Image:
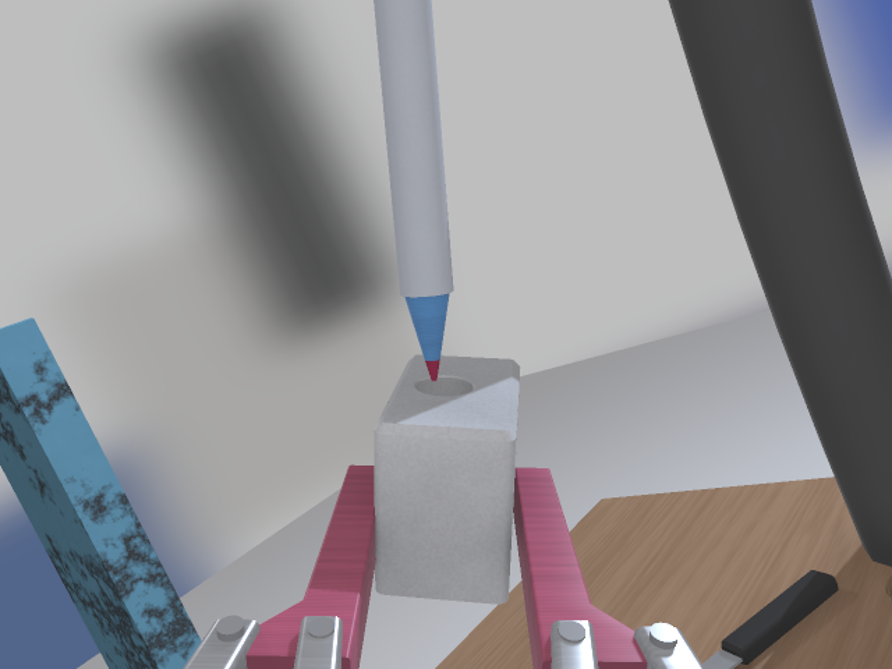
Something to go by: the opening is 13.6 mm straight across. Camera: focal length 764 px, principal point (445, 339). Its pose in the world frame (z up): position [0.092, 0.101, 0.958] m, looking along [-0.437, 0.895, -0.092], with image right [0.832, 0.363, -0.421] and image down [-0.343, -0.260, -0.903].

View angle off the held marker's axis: 75.5 degrees
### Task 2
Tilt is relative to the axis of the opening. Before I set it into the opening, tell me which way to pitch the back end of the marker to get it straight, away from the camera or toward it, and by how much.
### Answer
Toward the camera by 5.1°
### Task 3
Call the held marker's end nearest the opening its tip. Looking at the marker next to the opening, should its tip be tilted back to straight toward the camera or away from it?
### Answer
Its tip should be tilted back away from the camera.
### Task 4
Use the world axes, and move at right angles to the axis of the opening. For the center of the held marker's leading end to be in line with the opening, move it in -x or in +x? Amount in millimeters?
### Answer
+x, 1.7 mm
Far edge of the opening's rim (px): (444, 375)
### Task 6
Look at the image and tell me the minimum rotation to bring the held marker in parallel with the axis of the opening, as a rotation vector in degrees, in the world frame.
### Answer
[2, 7, -1]
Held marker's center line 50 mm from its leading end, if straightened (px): (437, 160)
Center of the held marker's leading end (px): (434, 380)
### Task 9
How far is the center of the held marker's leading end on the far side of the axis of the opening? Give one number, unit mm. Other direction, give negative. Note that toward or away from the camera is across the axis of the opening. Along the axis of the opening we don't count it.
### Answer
-0.8
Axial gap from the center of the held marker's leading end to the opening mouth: 1.4 mm
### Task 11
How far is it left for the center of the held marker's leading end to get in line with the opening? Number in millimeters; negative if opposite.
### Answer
-2.4
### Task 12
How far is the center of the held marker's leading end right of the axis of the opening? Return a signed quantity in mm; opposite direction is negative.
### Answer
-2.4
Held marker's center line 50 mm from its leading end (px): (416, 160)
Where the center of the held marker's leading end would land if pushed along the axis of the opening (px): (434, 386)
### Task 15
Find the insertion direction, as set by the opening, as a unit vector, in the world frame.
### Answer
[-0.47, 0.00, -0.88]
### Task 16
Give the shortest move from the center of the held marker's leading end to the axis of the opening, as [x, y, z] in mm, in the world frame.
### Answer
[1.7, 1.6, -0.9]
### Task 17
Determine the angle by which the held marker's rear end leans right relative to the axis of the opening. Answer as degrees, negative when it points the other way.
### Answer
-5.5
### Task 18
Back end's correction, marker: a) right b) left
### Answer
a
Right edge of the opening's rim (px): (473, 385)
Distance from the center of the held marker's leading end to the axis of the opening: 2.6 mm
